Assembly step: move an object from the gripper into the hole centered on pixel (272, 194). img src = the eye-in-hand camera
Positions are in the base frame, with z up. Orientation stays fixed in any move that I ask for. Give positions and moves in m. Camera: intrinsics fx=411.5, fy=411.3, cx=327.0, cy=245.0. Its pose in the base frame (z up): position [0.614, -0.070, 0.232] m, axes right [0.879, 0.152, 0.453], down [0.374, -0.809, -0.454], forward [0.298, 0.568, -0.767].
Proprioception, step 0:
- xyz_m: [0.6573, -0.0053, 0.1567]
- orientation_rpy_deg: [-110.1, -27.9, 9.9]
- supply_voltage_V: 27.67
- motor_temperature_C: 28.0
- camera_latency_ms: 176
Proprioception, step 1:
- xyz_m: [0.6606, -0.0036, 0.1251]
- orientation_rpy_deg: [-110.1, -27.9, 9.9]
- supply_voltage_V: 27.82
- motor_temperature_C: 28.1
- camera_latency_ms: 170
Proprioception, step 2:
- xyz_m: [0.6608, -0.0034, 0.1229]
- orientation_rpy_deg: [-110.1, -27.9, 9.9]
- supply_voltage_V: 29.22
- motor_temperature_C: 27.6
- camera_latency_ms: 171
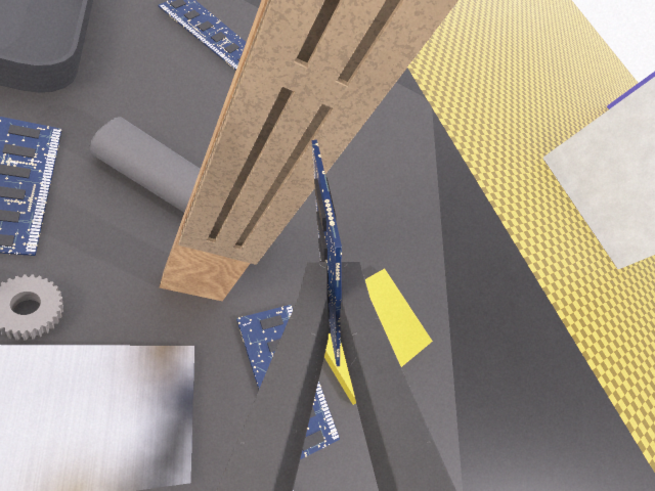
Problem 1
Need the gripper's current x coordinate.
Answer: 0.6608
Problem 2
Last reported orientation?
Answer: [-110.1, -27.9, 9.9]
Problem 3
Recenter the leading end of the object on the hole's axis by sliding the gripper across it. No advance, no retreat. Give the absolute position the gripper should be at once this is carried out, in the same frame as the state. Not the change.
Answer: [0.6411, -0.0061, 0.1248]
